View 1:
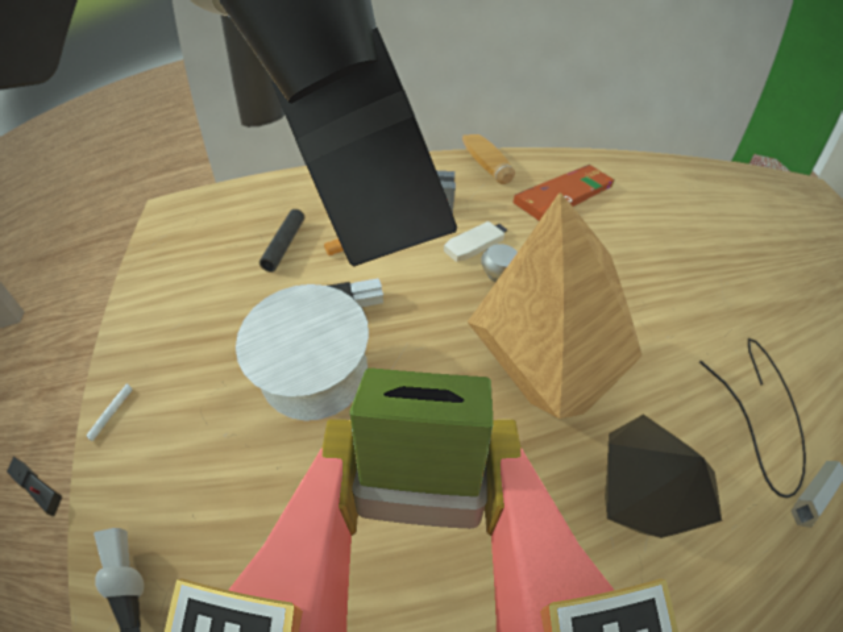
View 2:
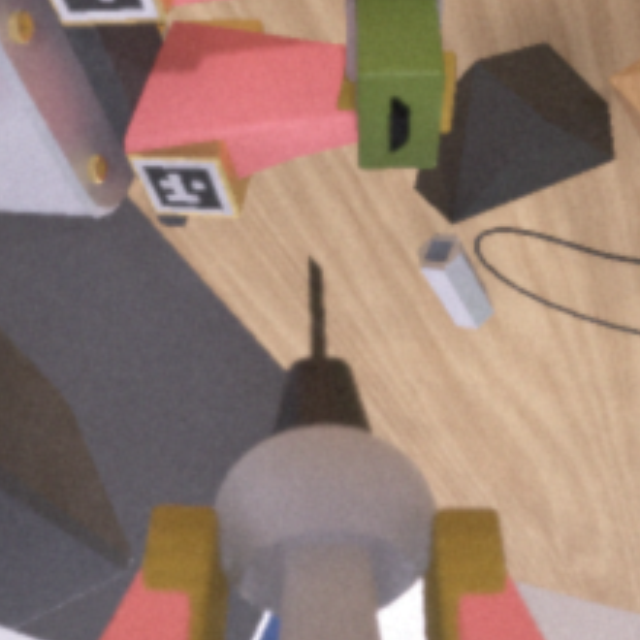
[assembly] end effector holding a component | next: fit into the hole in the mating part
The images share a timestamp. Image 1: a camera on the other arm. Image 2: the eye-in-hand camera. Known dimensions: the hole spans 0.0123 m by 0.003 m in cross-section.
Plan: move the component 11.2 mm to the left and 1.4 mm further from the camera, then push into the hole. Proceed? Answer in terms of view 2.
No. That move goes the wrong way. Tilt the component's tail end 3.3° to the left and 22.4° further from the camera, pivoting on its leading end. Shift the component 11.2 mm to the right and 1.4 mm further from the camera. Then slide it straight in.
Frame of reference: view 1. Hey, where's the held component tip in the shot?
(404, 247)
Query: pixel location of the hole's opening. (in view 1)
(424, 393)
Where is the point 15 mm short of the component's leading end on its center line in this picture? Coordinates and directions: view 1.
(343, 99)
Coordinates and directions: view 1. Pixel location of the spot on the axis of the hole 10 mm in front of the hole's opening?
(425, 338)
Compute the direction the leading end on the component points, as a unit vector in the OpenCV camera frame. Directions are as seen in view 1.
[0.36, 0.86, 0.37]
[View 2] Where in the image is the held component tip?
(315, 290)
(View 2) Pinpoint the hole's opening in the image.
(399, 125)
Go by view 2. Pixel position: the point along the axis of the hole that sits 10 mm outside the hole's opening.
(402, 183)
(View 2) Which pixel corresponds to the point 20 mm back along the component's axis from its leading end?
(320, 408)
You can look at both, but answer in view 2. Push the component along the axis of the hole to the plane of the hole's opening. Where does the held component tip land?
(318, 120)
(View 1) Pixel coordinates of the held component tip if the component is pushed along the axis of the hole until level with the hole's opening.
(405, 447)
